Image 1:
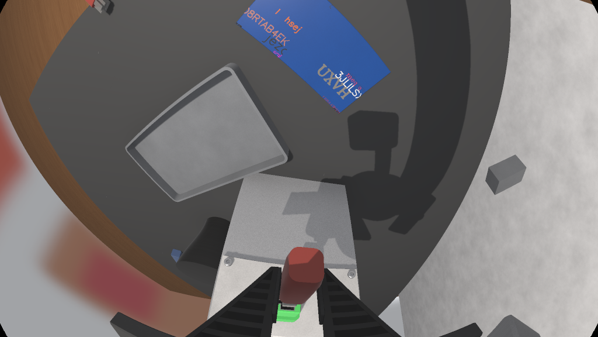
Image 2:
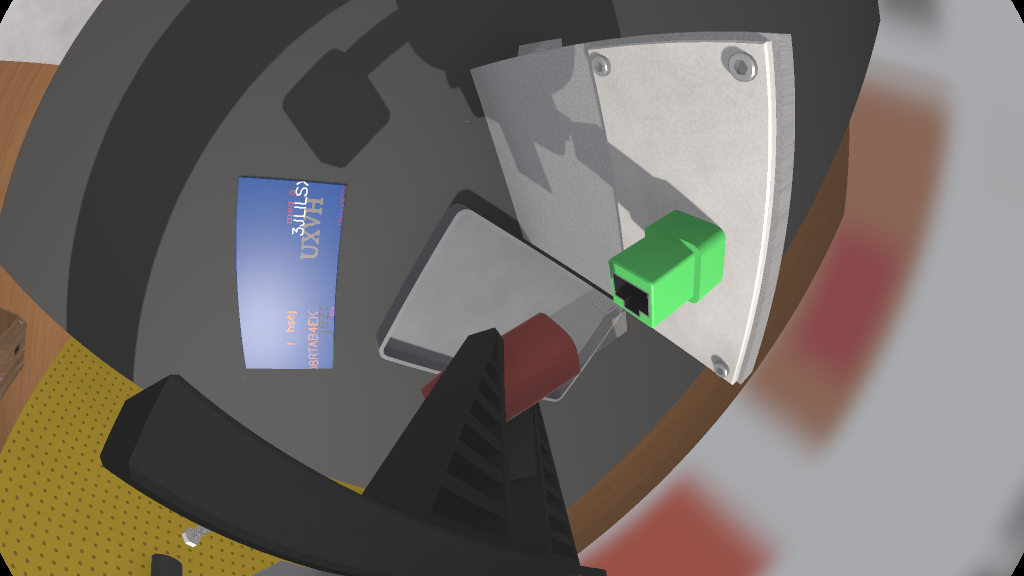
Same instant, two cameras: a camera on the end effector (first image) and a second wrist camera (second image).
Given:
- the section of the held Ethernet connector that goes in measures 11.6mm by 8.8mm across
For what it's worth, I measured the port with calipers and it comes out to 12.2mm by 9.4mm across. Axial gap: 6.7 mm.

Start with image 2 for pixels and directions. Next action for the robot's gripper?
It's lined up and straight, so guide it straight in.
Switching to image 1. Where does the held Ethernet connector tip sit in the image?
(289, 296)
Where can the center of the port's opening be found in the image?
(287, 299)
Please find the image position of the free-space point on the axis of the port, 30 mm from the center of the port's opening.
(296, 284)
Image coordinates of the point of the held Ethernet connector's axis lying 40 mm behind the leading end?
(303, 271)
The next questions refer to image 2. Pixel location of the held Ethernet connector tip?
(610, 308)
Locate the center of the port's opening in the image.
(630, 294)
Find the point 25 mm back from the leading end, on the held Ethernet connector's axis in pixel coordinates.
(524, 365)
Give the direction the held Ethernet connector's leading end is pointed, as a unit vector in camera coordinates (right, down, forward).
[0.84, -0.48, 0.25]
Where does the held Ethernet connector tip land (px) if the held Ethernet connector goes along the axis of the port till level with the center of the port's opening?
(630, 294)
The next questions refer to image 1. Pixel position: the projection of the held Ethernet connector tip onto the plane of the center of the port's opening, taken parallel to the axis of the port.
(287, 299)
